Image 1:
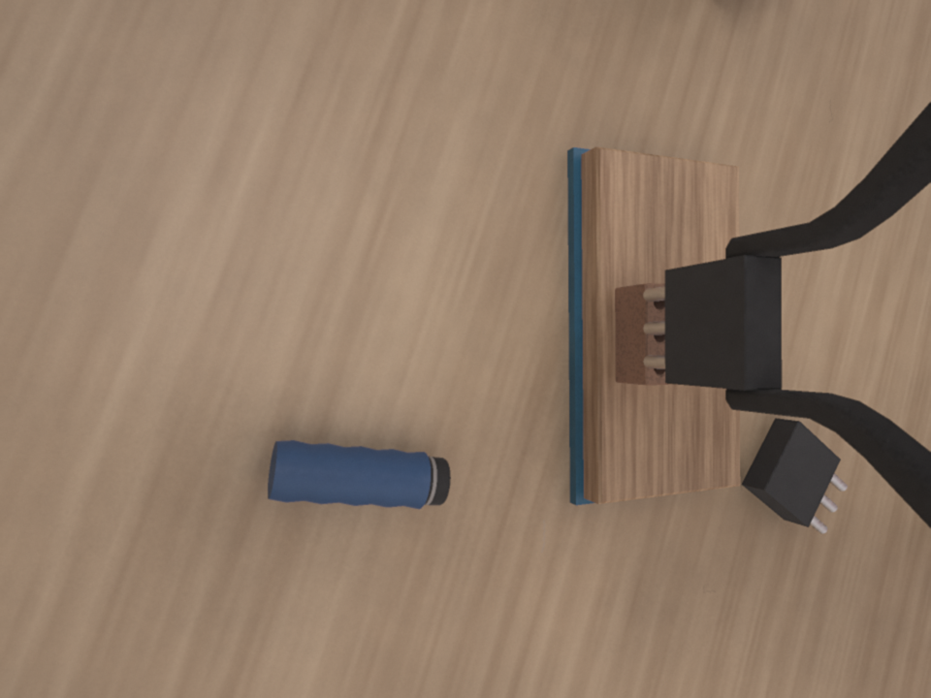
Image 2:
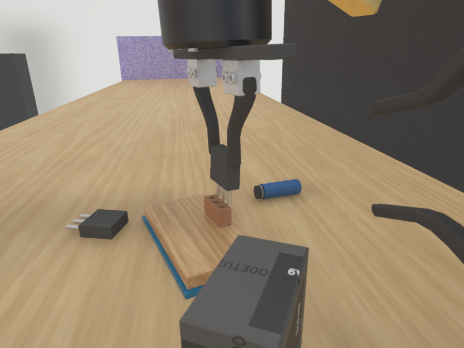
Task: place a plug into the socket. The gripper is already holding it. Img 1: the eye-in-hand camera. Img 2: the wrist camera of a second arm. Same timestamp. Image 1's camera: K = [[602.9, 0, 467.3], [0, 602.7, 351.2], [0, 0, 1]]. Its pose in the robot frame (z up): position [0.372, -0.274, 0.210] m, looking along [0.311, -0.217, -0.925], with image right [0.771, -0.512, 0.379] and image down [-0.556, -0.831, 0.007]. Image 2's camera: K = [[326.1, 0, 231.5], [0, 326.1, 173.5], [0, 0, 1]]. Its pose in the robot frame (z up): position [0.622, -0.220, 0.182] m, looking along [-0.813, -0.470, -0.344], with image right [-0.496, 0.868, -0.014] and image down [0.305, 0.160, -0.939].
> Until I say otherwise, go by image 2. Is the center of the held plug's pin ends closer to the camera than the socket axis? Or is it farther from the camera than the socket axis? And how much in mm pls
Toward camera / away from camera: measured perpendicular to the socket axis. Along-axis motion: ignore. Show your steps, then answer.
Image 2: leading end at (223, 200), socket at (217, 201)
Image 1: leading end at (648, 328), socket at (661, 334)
Let g be the gap along the axis, d the offset away from image 2's camera, and s the offset to the right in image 2
s ≈ 4.6 mm
In image 2 it looks 1.0 mm out along the axis: 0.91 g + 0.42 d = 1.0
In image 1 it looks -1.5 mm across the axis (down is positive): 0.9 d - 0.44 s = -1.5
Solving: g = 0.8 mm, d = 0.6 mm
So: 0.6 mm farther
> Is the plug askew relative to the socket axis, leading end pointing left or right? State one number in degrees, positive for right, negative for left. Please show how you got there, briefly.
Leading end at (223, 200)
30 mm back along its center line: (224, 156)
If it were straight, that would be at (222, 156)
The difference has a component of 2.1 px right
At about 1.58 px/mm, that's 2.1 / 1.58 = 1.3 mm
Its back end leans asin(1.3 / 30) = 2° that way, so its leading end points left
So: -2
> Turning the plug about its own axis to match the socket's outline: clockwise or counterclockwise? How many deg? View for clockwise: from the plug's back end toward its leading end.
0°
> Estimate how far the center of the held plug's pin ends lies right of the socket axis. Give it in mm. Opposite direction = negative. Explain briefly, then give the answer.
Leading end at (223, 200), socket at (217, 201)
Gap along the axis ≈ 0.8 mm
Pushed straight in, it lands at (223, 201)
Its miss has a component of 6.9 px right
Scale that way ≈ 1.51 px/mm
Offset = 6.9 / 1.51 = 4.6 mm
So: +4.6
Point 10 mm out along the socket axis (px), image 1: (690, 333)
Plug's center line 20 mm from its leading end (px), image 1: (707, 325)
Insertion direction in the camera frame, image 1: [-0.38, -0.01, 0.93]
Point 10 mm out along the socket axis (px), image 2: (216, 187)
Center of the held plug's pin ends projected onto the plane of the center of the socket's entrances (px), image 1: (646, 328)
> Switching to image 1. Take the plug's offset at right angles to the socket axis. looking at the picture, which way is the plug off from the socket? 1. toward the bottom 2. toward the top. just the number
2
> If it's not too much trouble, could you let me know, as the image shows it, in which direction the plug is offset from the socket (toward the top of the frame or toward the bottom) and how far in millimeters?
Toward the top of the frame, 1.5 mm
